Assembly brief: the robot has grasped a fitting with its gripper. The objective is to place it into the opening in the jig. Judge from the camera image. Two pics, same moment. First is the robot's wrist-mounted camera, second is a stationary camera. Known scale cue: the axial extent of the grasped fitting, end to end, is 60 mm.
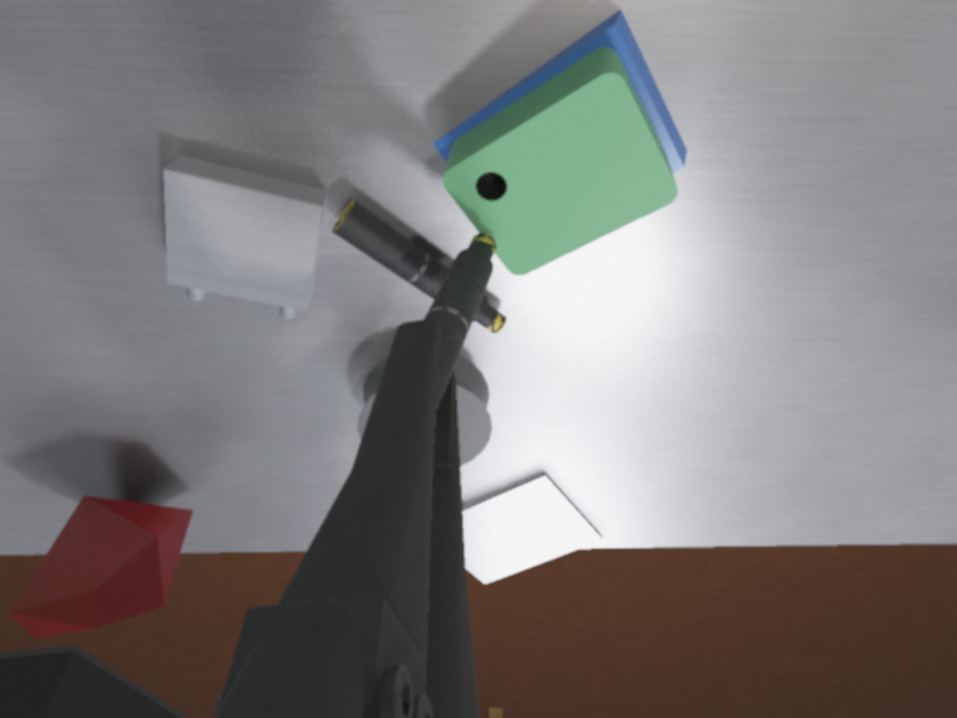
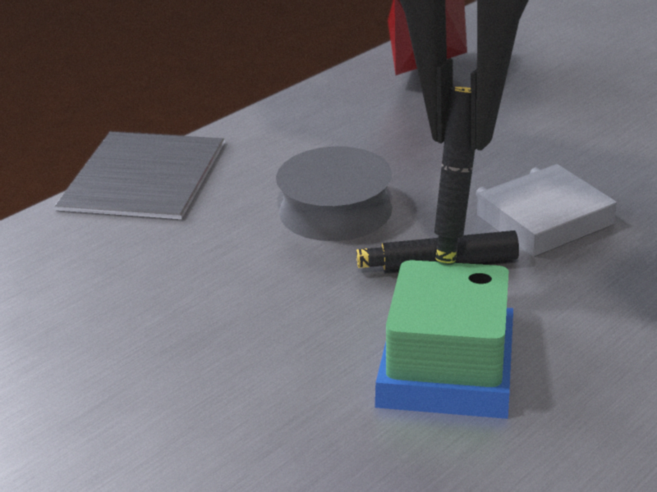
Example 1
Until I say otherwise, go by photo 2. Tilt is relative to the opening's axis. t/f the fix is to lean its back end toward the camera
true
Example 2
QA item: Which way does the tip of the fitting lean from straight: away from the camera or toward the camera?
The tip leans 10.1° toward the camera.
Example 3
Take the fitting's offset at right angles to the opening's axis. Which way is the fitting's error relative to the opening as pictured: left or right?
Left
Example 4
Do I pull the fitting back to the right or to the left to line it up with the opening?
right
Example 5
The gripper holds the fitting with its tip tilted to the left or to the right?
The tip is tilted to the left.
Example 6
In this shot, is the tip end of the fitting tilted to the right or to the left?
It's tilted to the left.
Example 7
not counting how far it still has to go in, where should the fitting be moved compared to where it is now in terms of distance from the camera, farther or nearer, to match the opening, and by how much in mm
nearer, 11.2 mm
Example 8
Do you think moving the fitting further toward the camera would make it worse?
No
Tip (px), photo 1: (484,243)
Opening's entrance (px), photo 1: (491,186)
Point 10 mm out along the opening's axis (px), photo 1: (488,206)
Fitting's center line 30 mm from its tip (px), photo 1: (451,315)
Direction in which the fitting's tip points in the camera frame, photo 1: [0.27, -0.68, 0.68]
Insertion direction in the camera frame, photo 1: [0.09, -0.68, 0.73]
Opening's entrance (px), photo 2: (480,278)
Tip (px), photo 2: (445,260)
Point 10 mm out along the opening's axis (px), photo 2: (481,252)
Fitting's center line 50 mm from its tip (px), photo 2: (462,120)
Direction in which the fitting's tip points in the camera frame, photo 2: [-0.09, 0.95, 0.29]
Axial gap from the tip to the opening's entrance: 0.8 mm
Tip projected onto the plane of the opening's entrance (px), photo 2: (445,262)
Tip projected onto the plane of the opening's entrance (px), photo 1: (484,241)
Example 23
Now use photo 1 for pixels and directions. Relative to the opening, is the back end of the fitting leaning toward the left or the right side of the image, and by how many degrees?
Toward the left side, 10.7 degrees
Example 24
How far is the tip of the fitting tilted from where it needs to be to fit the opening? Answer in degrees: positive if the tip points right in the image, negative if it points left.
+10.7°
